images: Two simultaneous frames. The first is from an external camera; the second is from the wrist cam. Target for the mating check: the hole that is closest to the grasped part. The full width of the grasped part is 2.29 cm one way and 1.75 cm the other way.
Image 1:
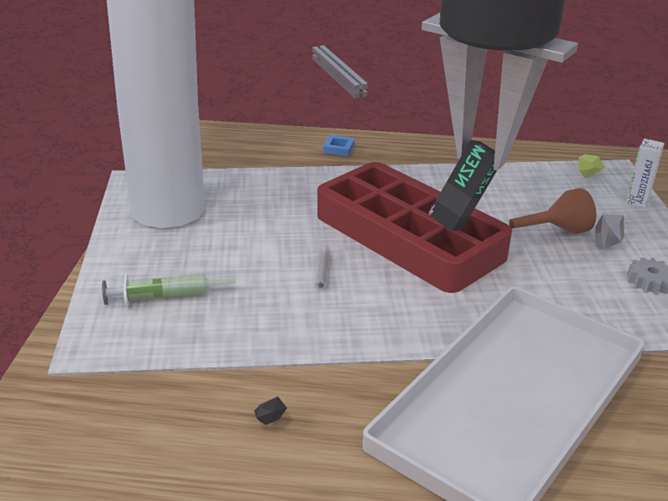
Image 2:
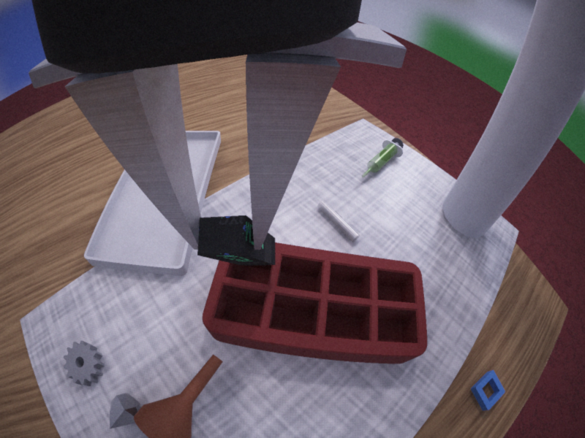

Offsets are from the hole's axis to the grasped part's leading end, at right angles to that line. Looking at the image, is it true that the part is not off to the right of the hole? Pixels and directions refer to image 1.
Yes
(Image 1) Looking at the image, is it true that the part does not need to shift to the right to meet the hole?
No
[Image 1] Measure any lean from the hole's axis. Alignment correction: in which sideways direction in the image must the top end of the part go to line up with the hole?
Left
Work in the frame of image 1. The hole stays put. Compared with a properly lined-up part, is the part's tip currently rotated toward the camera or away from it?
The tip is rotated 17° toward the camera.
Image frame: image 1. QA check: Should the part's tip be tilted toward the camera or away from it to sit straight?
The tip should be tilted 17° away from the camera.
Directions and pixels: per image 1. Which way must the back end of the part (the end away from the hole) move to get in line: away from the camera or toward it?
Toward it
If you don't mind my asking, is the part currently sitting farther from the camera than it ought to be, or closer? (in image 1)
farther
